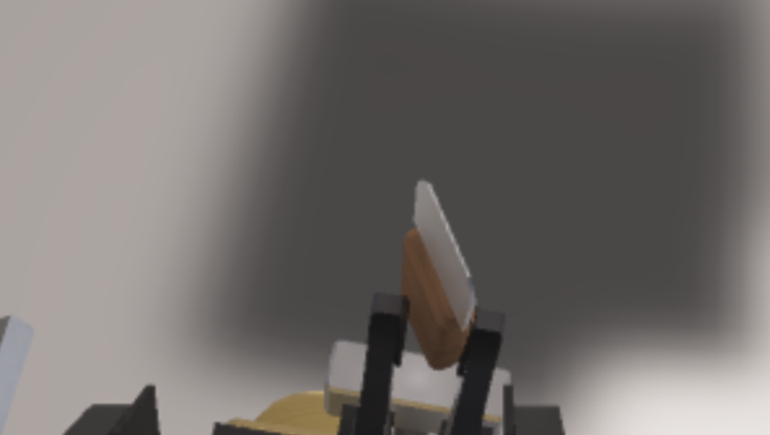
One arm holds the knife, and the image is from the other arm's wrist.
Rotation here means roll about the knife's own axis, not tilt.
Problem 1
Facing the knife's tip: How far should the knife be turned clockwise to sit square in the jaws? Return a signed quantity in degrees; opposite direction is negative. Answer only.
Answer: 32
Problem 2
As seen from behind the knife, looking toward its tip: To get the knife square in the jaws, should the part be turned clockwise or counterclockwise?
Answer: counterclockwise
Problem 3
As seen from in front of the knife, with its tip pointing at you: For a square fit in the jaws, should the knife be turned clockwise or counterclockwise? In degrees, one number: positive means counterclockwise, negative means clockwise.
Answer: -32
